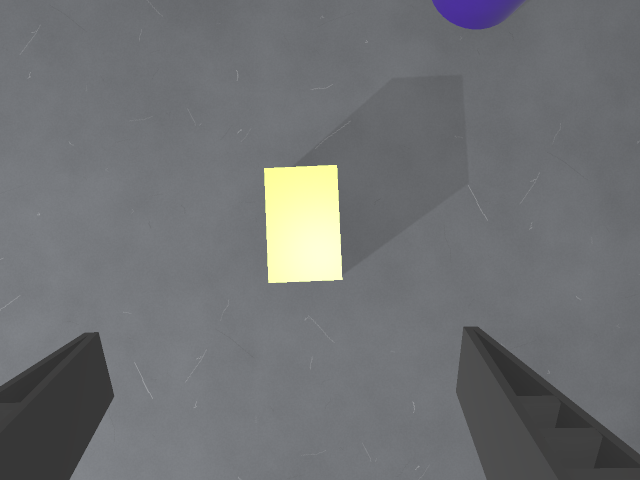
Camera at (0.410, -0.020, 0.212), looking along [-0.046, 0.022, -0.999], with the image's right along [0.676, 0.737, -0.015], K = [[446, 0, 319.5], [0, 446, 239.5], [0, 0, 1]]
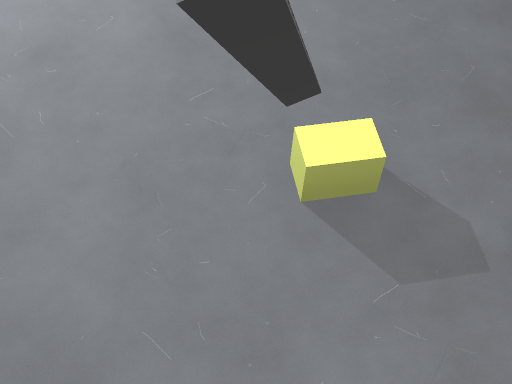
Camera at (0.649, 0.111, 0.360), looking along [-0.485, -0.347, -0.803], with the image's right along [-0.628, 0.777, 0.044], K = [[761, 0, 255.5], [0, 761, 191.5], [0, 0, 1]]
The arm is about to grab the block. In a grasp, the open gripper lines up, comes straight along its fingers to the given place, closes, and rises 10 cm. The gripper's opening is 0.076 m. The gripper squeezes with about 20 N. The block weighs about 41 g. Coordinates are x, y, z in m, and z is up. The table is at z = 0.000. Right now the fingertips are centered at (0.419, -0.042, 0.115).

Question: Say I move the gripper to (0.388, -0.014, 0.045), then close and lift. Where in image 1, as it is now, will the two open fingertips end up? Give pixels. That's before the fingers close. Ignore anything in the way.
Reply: (197, 209) and (399, 205)

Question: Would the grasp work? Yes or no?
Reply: No

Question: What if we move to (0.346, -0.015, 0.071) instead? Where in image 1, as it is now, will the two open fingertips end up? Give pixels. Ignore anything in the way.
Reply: (85, 107) and (321, 102)

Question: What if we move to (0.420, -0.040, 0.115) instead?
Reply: (111, 362) and (464, 357)
